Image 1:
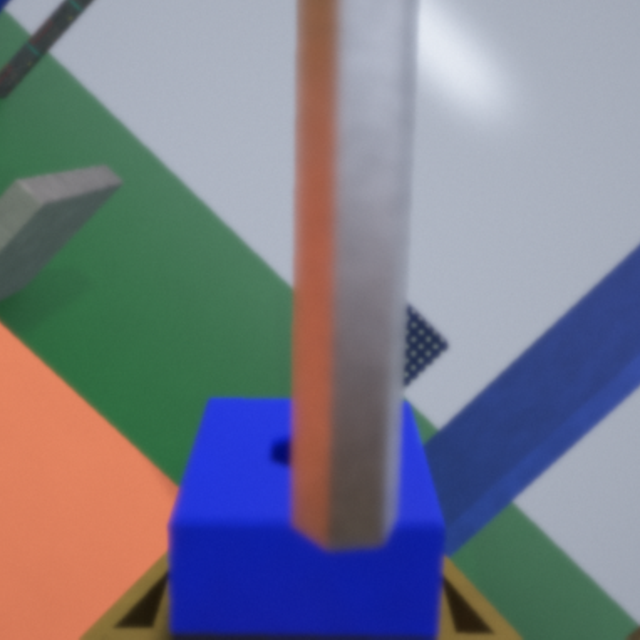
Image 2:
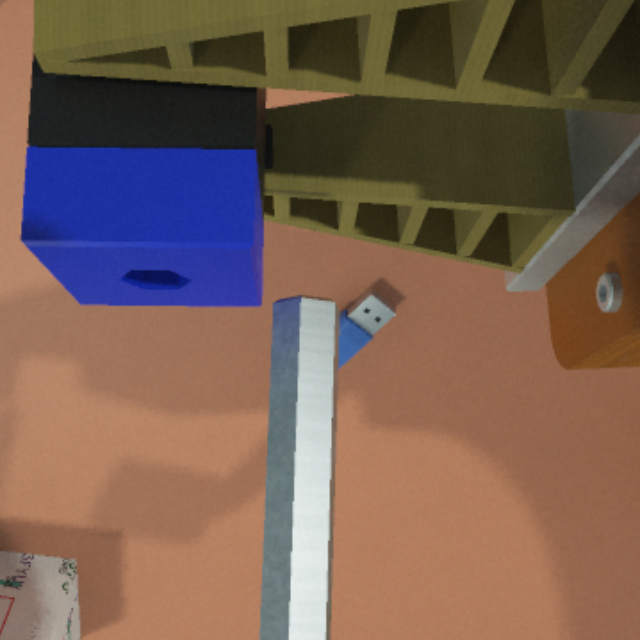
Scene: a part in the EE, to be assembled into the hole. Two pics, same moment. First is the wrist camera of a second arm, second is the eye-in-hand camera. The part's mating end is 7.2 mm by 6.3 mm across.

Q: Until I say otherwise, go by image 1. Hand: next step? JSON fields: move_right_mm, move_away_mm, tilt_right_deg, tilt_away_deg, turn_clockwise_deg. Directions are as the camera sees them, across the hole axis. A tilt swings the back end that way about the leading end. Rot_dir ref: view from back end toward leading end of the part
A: {"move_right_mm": -2.9, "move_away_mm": 15.9, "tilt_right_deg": 0, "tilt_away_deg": -1, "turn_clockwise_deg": -20}
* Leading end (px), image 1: (344, 526)
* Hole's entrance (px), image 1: (308, 450)
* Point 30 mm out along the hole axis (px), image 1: (315, 105)
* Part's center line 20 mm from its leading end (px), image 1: (352, 232)
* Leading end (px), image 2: (307, 303)
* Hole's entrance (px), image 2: (155, 280)
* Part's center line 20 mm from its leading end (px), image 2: (300, 500)
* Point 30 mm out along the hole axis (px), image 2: (144, 569)
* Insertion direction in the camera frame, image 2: [0.01, -0.99, 0.15]
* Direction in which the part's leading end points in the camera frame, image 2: [0.04, -0.99, 0.15]
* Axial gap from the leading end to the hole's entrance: 3.1 mm
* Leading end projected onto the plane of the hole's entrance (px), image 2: (307, 274)
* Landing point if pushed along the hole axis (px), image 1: (343, 566)

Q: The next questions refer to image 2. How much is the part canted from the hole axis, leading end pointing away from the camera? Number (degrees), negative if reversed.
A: 0

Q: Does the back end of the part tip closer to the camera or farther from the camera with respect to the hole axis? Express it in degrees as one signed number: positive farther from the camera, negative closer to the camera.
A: 0
